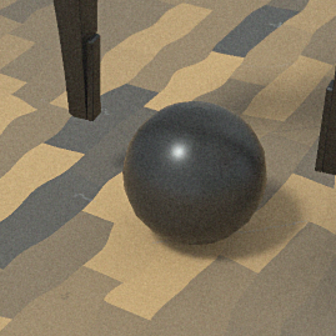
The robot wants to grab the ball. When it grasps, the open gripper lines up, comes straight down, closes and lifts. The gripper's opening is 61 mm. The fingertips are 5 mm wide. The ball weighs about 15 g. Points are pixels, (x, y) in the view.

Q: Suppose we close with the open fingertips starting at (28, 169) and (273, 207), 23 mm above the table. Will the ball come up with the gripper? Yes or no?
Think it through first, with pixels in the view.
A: Way in: clear.
The fingers overlap it by 7 mm from their tips.
They only catch its edge, so the first finger pushes it aside.
Answer: No
